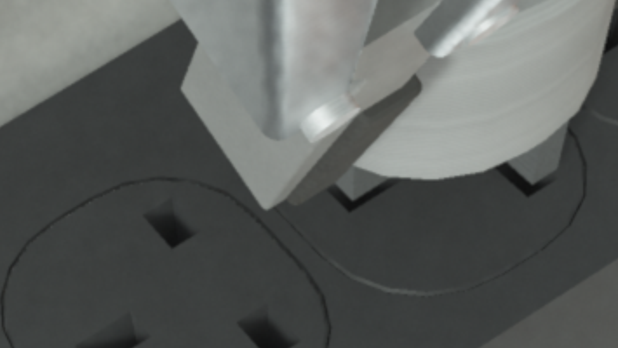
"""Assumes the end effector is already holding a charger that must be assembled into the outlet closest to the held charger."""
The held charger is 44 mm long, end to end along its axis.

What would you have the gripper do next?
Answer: It's lined up and straight, so guide it straight in.
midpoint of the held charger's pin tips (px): (412, 149)
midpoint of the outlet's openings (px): (410, 156)
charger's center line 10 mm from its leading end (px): (417, 102)
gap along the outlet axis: 1.3 mm
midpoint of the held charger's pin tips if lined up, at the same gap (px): (410, 150)
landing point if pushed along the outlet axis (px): (412, 155)
